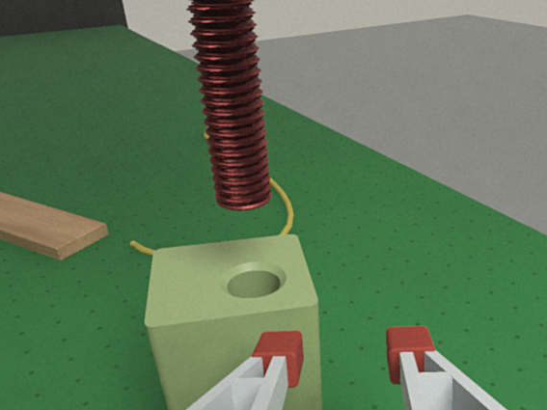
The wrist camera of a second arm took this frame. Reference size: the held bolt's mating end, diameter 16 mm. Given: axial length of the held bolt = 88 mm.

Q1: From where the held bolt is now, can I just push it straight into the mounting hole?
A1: Yes. It's lined up and straight, so guide it straight in.

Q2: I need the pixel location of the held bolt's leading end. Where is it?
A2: (244, 199)

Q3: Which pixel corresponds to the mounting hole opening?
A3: (253, 279)

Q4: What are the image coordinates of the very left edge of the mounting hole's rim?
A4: (226, 282)

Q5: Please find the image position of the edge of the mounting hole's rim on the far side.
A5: (251, 265)

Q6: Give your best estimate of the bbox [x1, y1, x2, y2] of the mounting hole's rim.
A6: [226, 265, 280, 294]

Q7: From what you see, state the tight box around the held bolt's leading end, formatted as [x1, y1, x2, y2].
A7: [218, 189, 269, 211]

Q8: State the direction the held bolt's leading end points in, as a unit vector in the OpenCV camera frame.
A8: [0.02, 0.82, 0.57]

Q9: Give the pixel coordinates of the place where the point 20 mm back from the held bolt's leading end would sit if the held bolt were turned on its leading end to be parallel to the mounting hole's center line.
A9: (235, 128)

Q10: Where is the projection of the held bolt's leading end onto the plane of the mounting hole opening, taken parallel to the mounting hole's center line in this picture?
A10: (253, 279)
